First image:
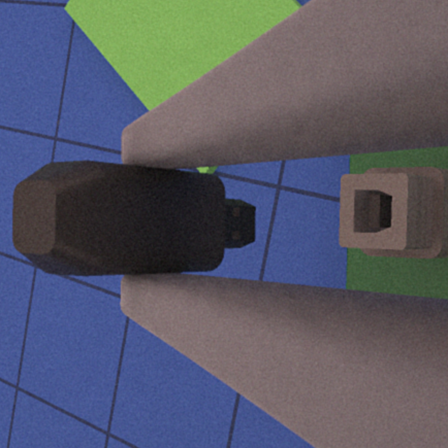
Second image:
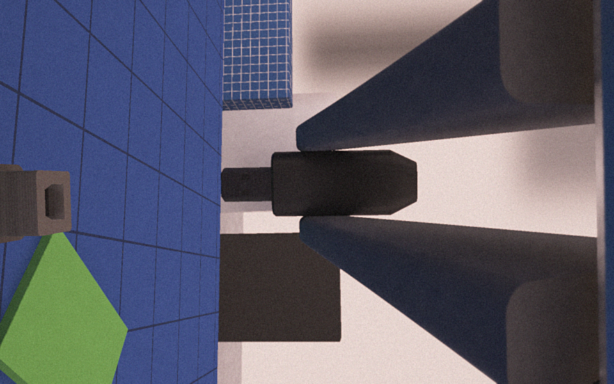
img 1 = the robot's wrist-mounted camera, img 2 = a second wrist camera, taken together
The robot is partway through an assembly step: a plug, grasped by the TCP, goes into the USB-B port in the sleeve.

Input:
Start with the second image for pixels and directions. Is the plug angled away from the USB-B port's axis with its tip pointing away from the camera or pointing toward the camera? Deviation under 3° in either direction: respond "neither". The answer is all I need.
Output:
neither

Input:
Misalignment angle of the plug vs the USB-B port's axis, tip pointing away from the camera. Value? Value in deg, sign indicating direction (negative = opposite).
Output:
-0.9

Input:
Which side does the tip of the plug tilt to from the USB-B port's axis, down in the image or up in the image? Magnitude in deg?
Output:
Up, 0.6°

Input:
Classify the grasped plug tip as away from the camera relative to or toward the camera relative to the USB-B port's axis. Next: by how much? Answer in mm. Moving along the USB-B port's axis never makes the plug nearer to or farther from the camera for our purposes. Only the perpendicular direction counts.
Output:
Away, 5.3 mm

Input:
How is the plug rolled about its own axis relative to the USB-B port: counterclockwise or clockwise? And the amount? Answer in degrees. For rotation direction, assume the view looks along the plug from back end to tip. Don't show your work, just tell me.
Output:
Counterclockwise, 0.9°

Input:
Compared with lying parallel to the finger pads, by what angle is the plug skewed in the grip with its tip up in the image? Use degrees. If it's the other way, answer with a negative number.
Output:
+1.0
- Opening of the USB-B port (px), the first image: (372, 211)
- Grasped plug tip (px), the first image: (237, 223)
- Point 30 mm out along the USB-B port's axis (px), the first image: (294, 207)
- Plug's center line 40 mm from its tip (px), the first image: (59, 217)
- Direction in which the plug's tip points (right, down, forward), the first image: [0.66, 0.01, 0.75]
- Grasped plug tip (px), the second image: (224, 184)
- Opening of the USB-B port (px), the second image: (54, 202)
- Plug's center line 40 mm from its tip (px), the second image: (395, 182)
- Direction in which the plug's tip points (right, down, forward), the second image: [-1.00, 0.02, 0.07]
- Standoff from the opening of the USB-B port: 38.9 mm
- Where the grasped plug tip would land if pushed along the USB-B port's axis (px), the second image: (66, 189)
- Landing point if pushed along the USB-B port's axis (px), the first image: (346, 225)
